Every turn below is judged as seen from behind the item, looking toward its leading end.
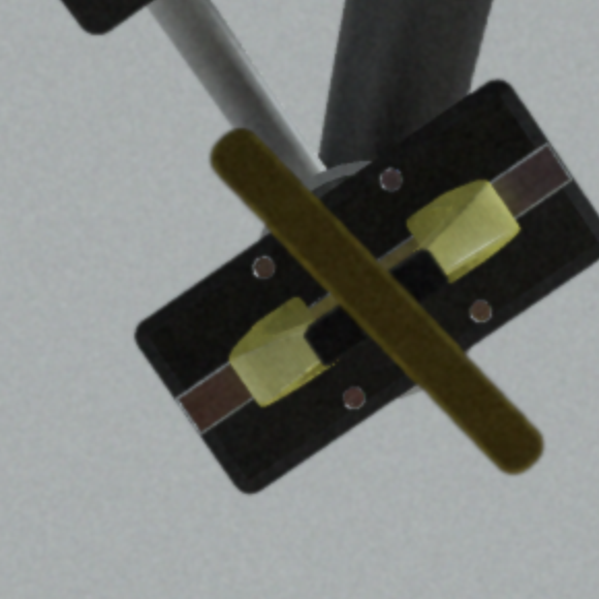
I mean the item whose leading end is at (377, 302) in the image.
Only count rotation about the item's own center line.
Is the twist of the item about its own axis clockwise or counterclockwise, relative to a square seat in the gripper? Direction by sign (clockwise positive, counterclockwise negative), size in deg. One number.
+9
